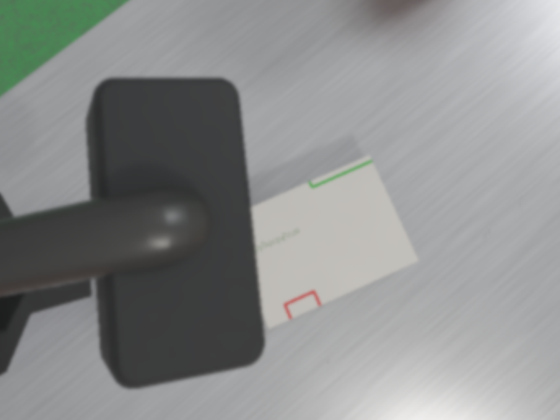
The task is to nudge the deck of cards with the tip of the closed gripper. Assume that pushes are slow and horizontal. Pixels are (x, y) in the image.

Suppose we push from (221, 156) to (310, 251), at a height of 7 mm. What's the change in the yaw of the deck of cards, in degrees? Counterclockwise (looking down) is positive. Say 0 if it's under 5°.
22
